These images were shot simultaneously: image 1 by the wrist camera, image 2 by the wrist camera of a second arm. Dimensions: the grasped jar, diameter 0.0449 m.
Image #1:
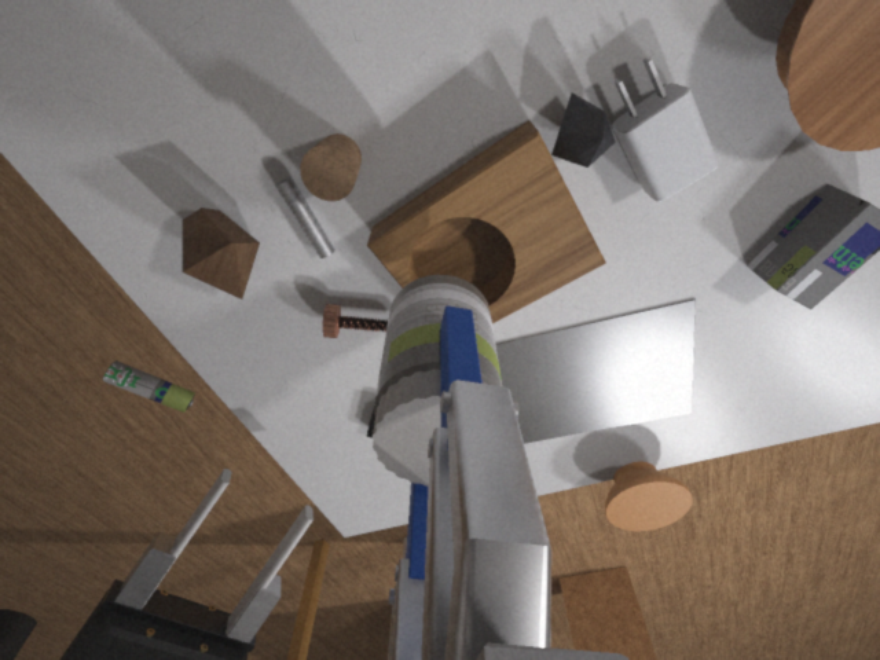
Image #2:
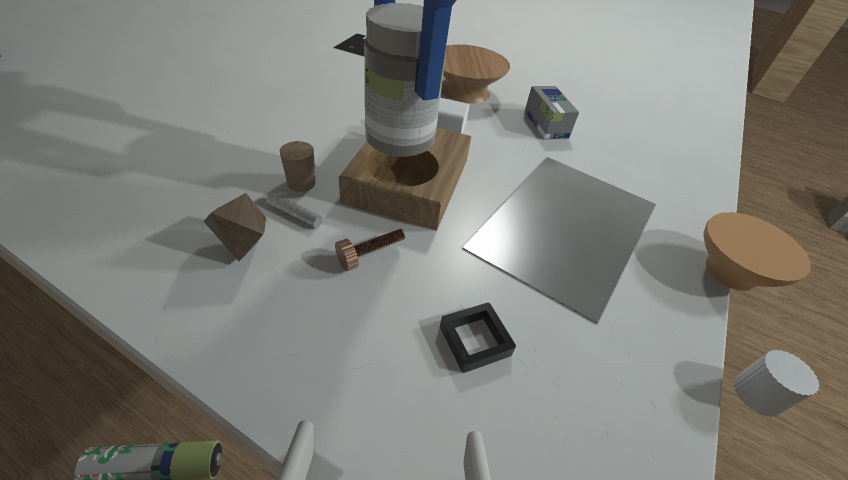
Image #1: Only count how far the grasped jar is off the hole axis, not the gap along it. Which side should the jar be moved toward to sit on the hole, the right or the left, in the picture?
right
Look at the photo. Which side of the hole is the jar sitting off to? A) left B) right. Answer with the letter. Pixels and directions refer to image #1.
A
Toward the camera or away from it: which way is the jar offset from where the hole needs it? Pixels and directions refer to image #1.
Away
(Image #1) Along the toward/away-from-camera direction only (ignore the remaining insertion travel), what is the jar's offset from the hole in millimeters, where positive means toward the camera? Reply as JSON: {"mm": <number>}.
{"mm": -8.5}
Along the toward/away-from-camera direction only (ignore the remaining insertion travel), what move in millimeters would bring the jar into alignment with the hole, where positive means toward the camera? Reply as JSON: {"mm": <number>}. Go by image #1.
{"mm": 8.5}
